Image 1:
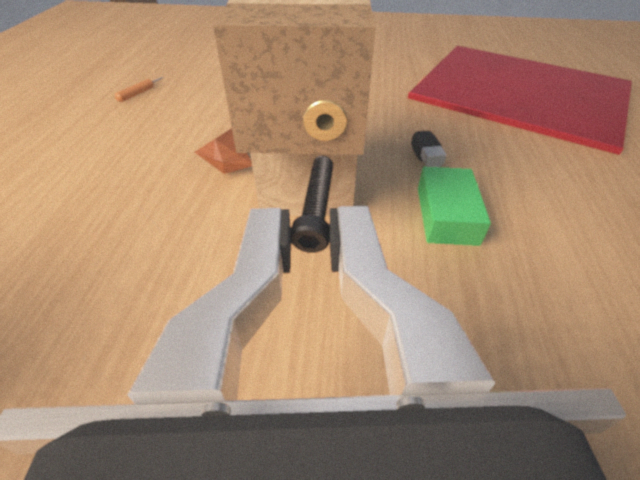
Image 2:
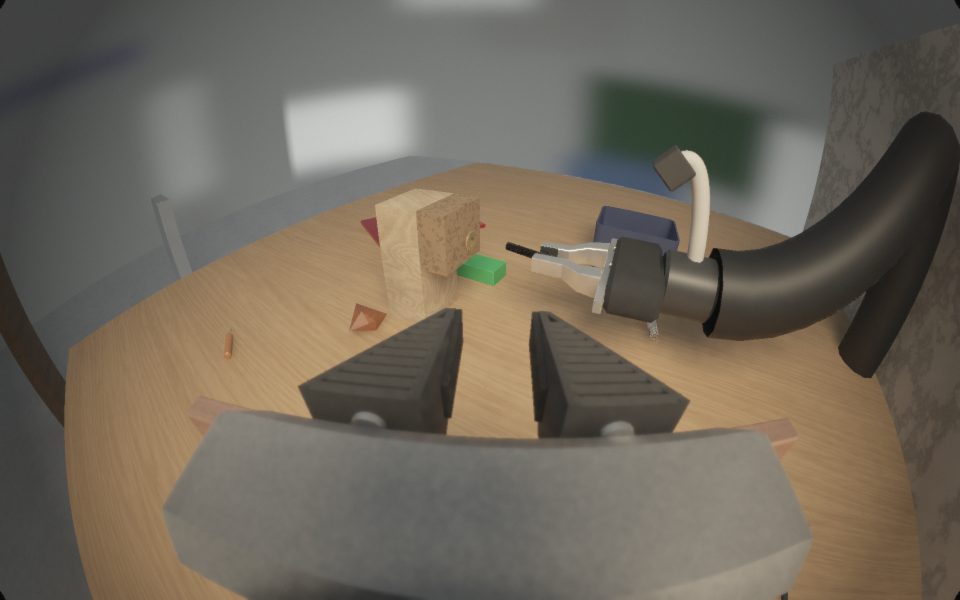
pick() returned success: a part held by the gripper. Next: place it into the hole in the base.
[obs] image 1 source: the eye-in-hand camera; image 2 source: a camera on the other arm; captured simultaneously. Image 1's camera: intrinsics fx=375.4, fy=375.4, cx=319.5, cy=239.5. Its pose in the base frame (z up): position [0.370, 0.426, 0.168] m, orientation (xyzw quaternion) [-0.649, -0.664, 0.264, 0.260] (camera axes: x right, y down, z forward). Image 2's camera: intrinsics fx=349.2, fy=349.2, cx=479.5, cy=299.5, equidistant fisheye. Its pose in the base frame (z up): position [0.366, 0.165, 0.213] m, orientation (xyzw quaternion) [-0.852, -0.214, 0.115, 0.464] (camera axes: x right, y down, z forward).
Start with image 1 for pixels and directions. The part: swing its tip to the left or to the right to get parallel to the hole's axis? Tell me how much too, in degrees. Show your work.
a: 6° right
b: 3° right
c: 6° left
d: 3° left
Tip at [323, 163]
30 mm back along its center line: [312, 223]
If it were straight, that would be at [321, 219]
The difference has a component of 9.5 px to the left
At about 3.17 px/mm, that's 9.5 / 3.17 = 3.0 mm
Its rear end leans asin(3.0 / 30) = 6° that way, so its tip points to the right
Answer: c
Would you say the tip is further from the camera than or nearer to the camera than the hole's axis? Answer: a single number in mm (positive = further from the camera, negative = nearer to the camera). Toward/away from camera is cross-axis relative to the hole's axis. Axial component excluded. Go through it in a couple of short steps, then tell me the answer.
Image 1: tip at [323, 163], hole at [325, 122]
Image 2: tip at [507, 245], hole at [471, 241]
Let g be the gap along the axis, d the offset away from image 1's camera, and s the offset to the right in image 1
s ≈ -0.3 mm
In image 1 it looks 14.7 mm out along the axis: 0.49 g + 0.87 d = 14.7
In image 2 it looks 31.3 mm out along the axis: 0.89 g + 0.2 d + 0.41 s = 31.3
Solving: g = 36.1 mm, d = -3.4 mm
Answer: -3.4
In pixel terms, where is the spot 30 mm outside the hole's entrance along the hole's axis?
[324, 161]
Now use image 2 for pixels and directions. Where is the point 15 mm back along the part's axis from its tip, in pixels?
[522, 250]
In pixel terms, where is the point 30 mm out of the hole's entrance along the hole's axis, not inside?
[501, 247]
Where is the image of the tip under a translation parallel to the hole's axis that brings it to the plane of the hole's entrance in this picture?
[471, 238]
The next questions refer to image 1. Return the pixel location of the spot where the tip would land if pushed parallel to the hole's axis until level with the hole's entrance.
[324, 115]
